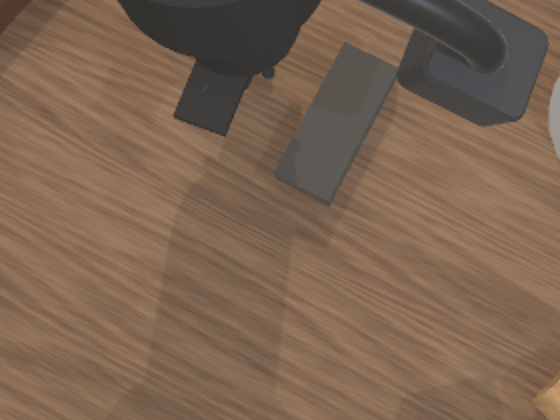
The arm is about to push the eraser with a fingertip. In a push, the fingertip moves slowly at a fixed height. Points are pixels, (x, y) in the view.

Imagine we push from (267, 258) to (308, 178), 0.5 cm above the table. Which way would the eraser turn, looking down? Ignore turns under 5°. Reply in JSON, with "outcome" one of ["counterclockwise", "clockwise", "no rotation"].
{"outcome": "no rotation"}

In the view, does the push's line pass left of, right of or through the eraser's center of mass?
Through it

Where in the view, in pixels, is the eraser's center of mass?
(337, 123)

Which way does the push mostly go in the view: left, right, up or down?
up
